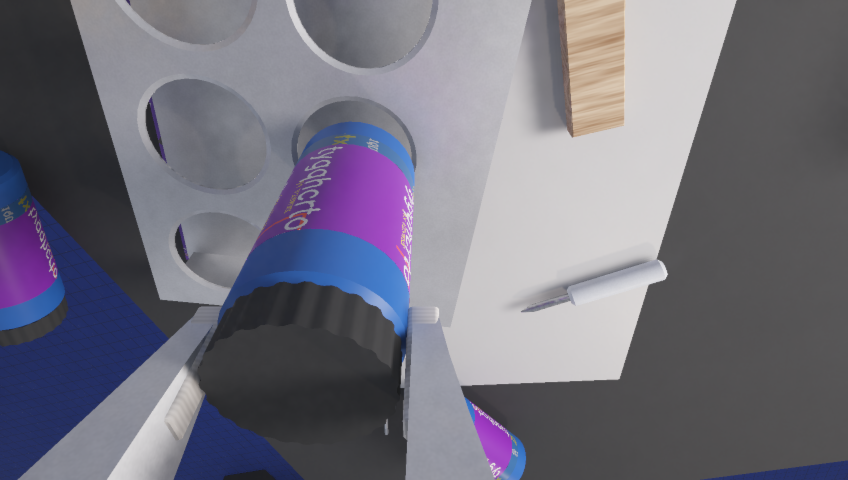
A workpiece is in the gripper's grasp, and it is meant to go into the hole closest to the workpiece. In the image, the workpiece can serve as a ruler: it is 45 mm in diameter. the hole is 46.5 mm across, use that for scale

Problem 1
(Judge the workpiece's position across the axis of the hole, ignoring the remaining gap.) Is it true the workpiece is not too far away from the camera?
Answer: No
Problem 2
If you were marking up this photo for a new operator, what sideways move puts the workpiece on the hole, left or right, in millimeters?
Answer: Left, 3 mm
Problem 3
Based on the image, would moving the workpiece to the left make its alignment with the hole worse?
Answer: No
